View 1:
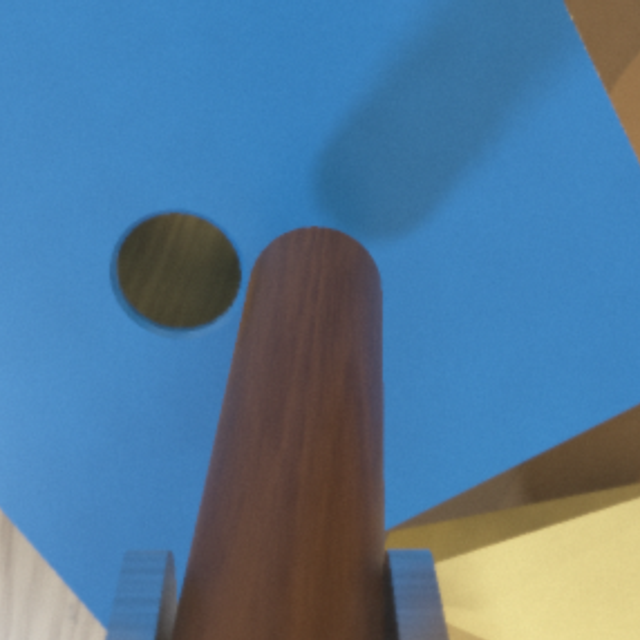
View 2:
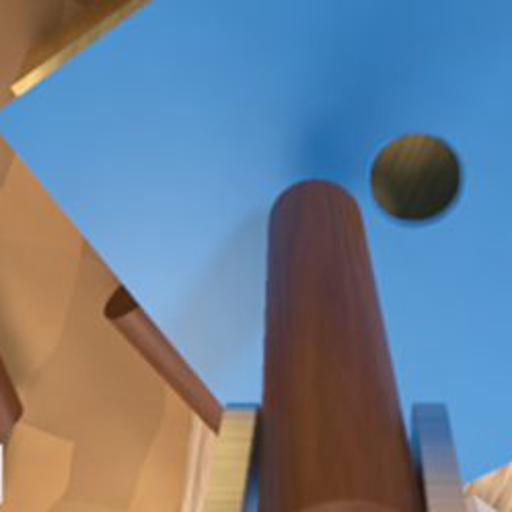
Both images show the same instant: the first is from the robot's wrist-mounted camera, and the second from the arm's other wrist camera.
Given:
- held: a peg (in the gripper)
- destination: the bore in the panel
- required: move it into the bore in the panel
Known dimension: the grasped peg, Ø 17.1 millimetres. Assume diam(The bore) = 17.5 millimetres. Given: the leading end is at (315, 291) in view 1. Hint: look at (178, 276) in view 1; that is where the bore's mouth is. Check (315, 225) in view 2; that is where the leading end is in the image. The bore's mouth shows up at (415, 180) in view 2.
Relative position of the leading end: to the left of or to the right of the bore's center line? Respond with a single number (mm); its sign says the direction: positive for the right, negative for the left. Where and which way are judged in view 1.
18.3
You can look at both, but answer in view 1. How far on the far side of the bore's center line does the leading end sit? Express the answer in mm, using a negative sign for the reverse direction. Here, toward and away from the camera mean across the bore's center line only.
-5.8
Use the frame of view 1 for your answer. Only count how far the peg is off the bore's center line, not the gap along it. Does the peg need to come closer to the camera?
No.
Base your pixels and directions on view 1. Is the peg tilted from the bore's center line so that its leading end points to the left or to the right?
right
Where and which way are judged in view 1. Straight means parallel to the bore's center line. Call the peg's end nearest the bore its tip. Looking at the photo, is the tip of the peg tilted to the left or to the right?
To the right.
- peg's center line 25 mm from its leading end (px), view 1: (306, 377)
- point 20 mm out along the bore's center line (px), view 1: (165, 336)
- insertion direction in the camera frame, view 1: [0.01, -0.55, 0.84]
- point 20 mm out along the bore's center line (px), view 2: (424, 218)
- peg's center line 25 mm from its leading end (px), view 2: (320, 284)
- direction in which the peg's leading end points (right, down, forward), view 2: [-0.06, -0.52, 0.85]
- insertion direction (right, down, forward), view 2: [-0.01, -0.52, 0.85]
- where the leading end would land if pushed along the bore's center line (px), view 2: (316, 199)
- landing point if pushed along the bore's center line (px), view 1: (314, 252)
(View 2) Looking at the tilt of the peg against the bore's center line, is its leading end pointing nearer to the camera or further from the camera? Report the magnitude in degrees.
0°
